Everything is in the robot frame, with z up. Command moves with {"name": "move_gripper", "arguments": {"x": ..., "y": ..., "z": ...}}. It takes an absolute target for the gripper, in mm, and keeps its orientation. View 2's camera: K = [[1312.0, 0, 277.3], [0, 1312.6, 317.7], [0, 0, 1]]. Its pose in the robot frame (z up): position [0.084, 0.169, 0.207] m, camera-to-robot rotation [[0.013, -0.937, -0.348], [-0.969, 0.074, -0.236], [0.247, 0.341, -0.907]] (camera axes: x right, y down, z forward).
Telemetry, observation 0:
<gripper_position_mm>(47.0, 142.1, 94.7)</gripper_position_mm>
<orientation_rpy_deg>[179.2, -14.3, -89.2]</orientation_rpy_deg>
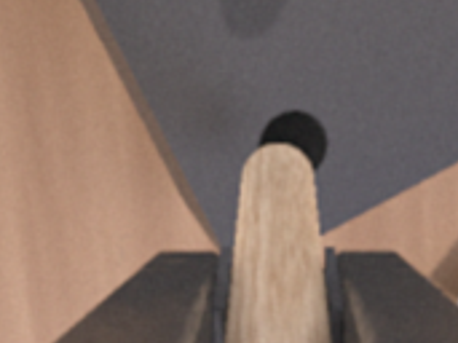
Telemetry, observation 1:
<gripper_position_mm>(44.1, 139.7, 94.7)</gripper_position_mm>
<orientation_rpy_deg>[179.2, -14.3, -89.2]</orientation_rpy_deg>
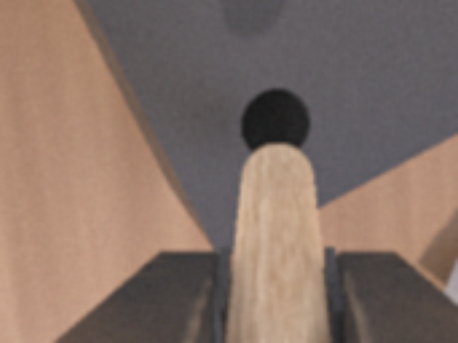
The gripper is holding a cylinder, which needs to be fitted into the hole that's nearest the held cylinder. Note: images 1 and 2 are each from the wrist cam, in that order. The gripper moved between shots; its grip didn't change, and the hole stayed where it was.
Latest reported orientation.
[179.2, -14.3, -89.2]

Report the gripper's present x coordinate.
44.1 mm

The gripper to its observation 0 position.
{"name": "move_gripper", "arguments": {"x": 47.0, "y": 142.1, "z": 94.7}}

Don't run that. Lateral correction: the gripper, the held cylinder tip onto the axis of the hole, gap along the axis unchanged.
{"name": "move_gripper", "arguments": {"x": 47.1, "y": 136.0, "z": 94.7}}

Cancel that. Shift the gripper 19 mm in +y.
{"name": "move_gripper", "arguments": {"x": 44.1, "y": 158.7, "z": 94.7}}
